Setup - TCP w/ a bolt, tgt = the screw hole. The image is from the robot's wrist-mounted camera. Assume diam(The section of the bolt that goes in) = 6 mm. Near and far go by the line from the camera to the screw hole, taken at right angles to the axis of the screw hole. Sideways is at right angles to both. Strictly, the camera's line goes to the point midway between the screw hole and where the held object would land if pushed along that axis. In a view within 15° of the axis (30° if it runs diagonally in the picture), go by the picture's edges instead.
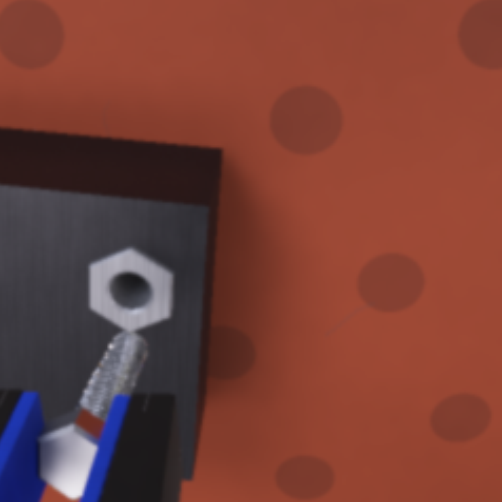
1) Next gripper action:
Swing the bolt's tail end 4 degrees to the right and 12 degrees away from the viewer, pivoting on its tip. Move the bolt 3 mm to the left and 1 mm toward the viewer. Then guide it straight in.
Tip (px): x=129, y=348
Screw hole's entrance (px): x=129, y=292
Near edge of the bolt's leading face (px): x=135, y=332
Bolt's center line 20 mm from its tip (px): x=105, y=398
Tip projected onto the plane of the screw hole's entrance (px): x=144, y=301
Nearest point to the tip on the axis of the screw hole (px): x=114, y=338
